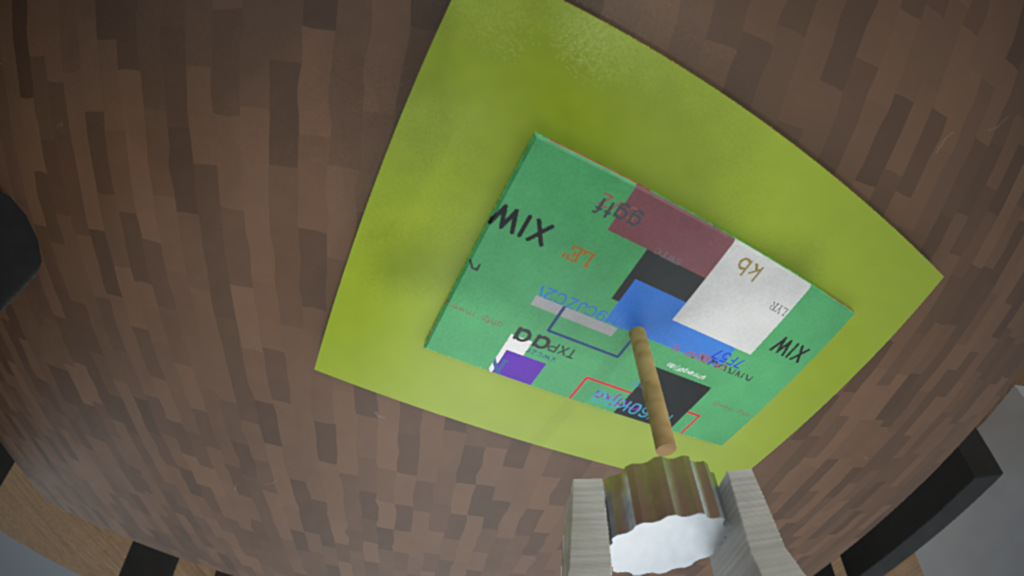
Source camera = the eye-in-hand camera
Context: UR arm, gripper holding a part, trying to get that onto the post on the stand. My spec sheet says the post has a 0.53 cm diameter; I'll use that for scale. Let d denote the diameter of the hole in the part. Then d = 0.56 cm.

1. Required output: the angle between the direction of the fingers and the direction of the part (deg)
2
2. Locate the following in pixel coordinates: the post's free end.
x=666, y=450
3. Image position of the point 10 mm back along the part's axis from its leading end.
x=662, y=529
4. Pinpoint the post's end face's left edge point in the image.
x=656, y=452
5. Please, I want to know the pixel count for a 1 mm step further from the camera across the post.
2.2
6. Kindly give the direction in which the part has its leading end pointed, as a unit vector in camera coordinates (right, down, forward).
[0.00, -0.56, 0.83]
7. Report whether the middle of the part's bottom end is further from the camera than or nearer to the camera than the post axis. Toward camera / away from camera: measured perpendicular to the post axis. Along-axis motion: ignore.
nearer
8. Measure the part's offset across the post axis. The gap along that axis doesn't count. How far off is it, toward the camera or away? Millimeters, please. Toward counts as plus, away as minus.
+4 mm
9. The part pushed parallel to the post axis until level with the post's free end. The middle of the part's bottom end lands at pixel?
x=645, y=445
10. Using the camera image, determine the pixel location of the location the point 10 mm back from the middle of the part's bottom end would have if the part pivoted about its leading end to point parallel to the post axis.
x=661, y=530
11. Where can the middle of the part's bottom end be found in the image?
x=654, y=492
